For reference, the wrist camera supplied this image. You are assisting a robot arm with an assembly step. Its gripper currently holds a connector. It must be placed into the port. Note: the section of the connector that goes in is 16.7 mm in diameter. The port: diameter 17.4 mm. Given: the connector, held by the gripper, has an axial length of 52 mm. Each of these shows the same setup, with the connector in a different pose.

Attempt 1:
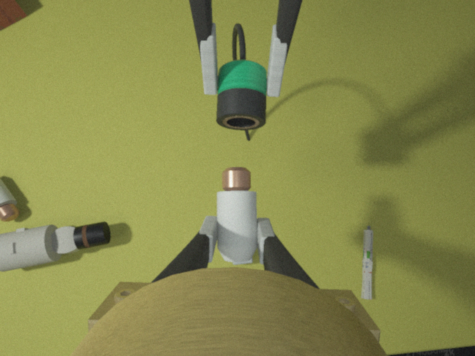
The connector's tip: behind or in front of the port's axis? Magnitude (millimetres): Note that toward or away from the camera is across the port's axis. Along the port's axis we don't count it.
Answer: 0.0 mm

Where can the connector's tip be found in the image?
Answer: (236, 168)

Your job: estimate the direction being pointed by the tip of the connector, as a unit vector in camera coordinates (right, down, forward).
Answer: [-0.01, -0.99, 0.11]

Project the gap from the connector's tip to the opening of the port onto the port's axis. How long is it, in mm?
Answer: 27.8 mm

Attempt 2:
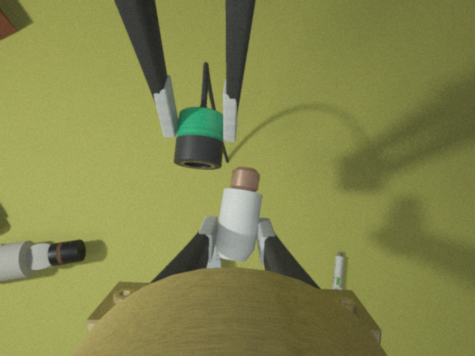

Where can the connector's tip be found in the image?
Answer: (246, 168)

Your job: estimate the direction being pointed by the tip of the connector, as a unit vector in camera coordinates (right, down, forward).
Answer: [0.16, -0.98, 0.16]

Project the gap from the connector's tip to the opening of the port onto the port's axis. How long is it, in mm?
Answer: 1.9 mm

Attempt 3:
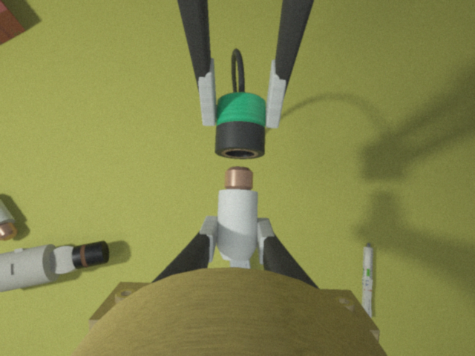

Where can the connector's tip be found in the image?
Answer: (239, 168)

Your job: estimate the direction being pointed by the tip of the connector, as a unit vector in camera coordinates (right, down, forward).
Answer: [0.03, -0.99, 0.16]

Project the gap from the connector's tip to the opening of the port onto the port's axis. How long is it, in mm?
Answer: 8.6 mm

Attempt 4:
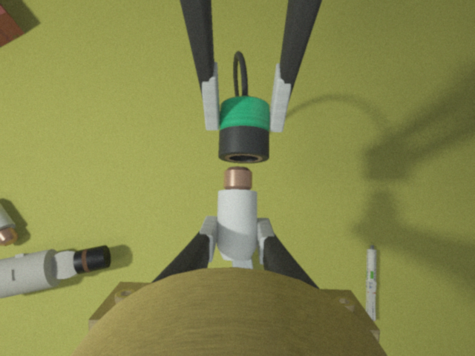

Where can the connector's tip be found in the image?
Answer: (238, 168)

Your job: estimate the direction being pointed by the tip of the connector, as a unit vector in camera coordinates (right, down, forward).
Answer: [0.02, -0.99, 0.16]

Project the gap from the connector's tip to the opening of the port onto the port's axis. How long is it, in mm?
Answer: 5.4 mm

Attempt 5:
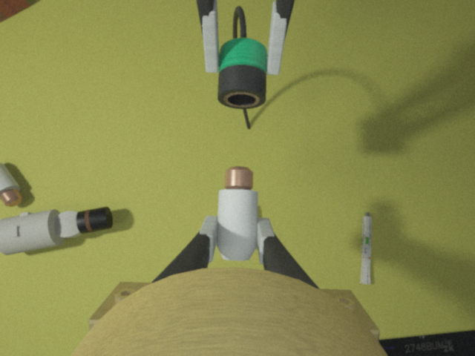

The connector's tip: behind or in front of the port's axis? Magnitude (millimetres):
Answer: In front, 0.1 mm

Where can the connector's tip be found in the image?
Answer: (239, 168)

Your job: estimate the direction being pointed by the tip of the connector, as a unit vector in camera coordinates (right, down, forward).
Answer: [0.03, -0.99, 0.17]

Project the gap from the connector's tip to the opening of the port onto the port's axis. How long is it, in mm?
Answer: 42.3 mm

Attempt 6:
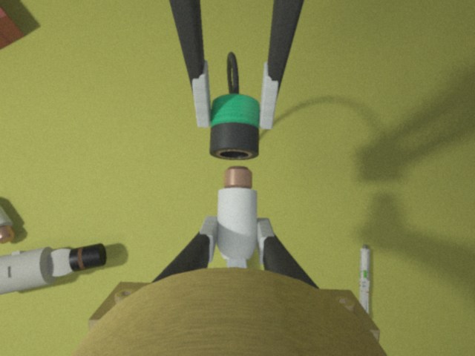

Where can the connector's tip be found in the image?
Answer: (238, 168)

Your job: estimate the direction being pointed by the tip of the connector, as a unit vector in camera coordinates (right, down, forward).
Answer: [0.02, -0.98, 0.21]

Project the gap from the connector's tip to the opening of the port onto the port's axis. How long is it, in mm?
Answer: 8.2 mm

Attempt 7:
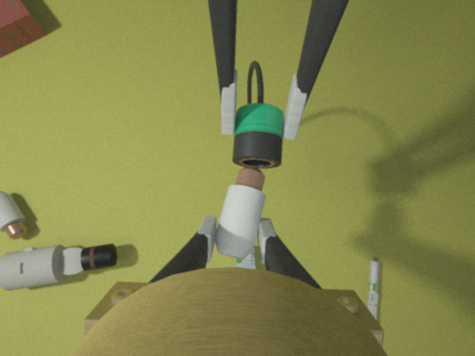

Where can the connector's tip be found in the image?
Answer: (252, 170)

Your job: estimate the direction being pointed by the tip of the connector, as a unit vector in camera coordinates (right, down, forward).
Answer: [0.25, -0.92, 0.31]

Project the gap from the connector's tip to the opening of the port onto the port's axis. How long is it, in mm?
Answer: 4.4 mm

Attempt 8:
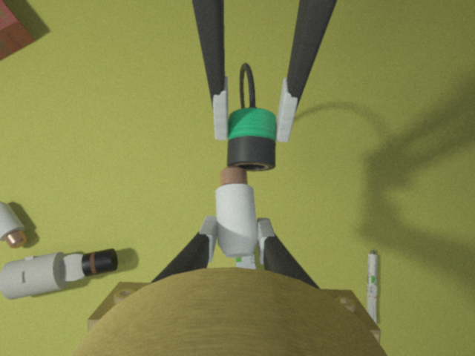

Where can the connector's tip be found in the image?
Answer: (233, 169)

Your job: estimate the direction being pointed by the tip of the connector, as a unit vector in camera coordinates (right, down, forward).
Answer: [-0.07, -0.92, 0.39]

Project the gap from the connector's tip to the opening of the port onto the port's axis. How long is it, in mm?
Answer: 1.6 mm
